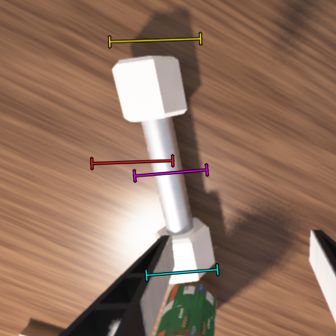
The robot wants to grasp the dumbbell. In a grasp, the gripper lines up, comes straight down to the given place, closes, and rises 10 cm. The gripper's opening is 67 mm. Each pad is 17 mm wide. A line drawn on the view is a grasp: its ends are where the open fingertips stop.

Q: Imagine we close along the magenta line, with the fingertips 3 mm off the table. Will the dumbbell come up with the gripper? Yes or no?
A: Yes
